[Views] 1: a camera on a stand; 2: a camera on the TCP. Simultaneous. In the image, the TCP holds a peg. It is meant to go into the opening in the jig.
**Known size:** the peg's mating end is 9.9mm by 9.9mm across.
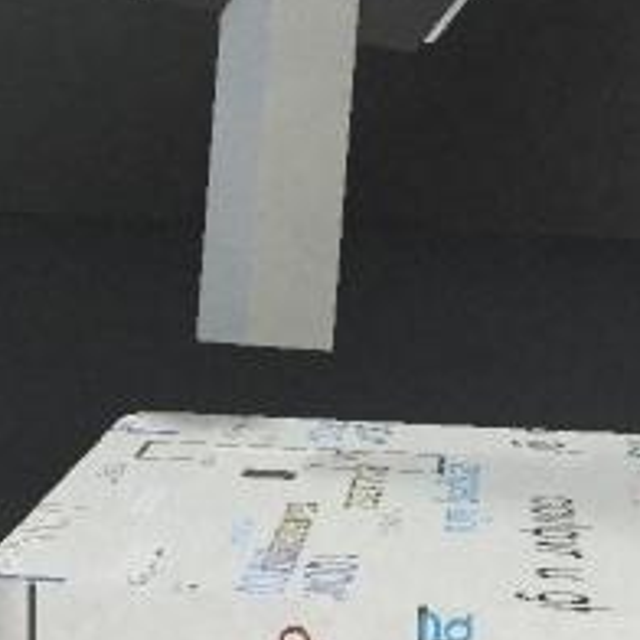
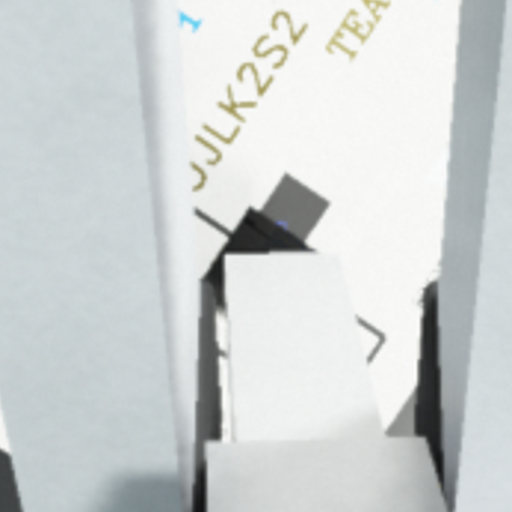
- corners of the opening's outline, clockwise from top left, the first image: [215, 448], [315, 453], [307, 471], [203, 466]
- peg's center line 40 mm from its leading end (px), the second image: [306, 472]
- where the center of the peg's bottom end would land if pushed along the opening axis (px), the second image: [264, 285]
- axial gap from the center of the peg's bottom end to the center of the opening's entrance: 12 mm
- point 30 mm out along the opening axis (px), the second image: [317, 353]
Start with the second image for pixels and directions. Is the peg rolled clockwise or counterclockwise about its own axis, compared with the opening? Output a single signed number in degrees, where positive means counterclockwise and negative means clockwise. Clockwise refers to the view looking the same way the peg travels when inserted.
36
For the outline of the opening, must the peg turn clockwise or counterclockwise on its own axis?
clockwise
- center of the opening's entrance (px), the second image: [264, 284]
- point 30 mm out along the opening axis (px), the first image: [269, 160]
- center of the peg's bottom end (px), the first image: [263, 345]
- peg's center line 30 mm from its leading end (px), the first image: [286, 44]
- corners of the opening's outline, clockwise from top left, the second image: [250, 206], [341, 268], [279, 360], [187, 300]
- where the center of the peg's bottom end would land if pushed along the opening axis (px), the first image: [260, 459]
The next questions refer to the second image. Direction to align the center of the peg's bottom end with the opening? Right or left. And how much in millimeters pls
0 mm
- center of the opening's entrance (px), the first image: [260, 459]
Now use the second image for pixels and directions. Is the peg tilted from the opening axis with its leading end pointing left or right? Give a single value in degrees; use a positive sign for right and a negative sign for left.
6
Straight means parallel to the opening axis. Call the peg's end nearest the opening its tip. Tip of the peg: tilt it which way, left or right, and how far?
6° to the left
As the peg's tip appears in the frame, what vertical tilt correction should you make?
Tip tilted down
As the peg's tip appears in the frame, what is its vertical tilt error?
Tip tilted up
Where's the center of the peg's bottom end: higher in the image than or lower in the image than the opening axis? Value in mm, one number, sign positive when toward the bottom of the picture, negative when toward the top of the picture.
0
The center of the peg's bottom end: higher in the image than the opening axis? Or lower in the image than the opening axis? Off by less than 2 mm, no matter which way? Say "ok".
ok
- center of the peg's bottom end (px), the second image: [282, 309]
